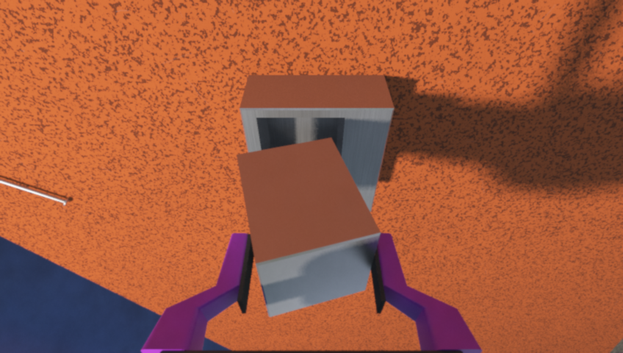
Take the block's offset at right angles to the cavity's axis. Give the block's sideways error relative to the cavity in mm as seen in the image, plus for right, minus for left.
-6.6 mm

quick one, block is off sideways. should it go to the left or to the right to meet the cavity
to the right

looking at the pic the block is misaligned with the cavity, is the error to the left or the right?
to the left

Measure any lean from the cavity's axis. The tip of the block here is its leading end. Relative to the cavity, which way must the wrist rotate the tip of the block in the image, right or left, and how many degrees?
Right, 16 degrees

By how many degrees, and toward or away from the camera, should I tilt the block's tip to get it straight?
2 degrees, toward the camera.

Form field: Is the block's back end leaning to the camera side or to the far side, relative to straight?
The back end leans 2° to the camera side.

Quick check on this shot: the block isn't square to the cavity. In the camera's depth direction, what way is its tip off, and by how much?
Away from the camera, 2°
